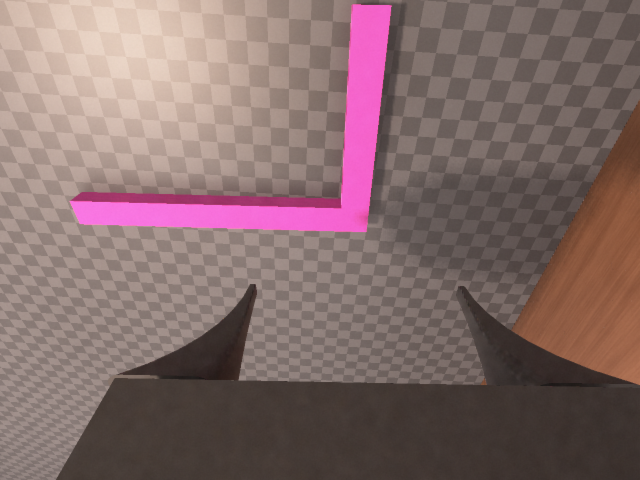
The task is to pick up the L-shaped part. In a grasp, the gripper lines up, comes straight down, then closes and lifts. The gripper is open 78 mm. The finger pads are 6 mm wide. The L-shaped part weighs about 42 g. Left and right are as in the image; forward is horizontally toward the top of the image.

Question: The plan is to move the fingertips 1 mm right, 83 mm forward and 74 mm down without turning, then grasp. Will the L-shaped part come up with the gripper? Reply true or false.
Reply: true

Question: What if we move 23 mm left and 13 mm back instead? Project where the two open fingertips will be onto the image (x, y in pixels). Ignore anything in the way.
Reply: (204, 309) and (393, 312)

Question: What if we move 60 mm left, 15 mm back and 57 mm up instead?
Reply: (18, 458) and (289, 465)

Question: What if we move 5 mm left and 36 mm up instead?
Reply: (219, 367) and (476, 372)

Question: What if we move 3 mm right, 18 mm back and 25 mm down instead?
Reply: (275, 281) and (438, 282)
